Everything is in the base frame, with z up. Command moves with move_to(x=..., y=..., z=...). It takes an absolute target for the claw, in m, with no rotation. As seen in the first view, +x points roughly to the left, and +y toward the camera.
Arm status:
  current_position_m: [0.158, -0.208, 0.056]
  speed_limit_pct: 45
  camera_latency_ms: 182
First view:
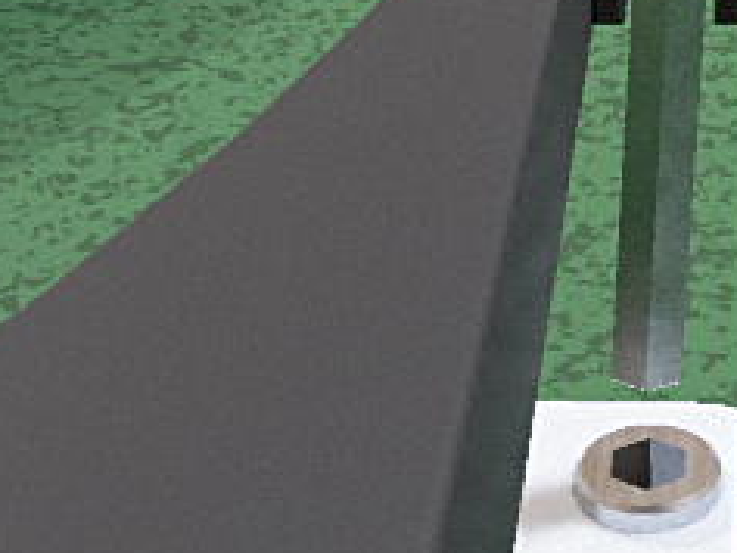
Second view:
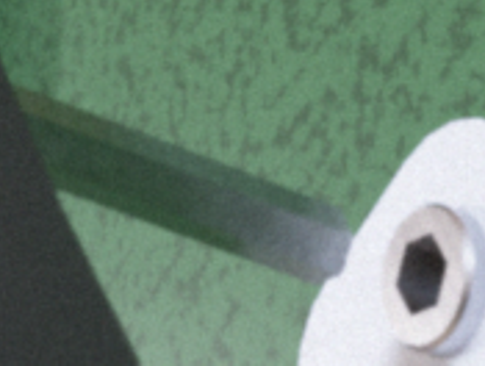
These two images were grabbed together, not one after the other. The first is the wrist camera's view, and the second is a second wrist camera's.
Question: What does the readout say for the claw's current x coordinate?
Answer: 0.158 m
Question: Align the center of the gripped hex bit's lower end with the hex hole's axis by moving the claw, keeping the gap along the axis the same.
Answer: move_to(x=0.158, y=-0.208, z=0.056)
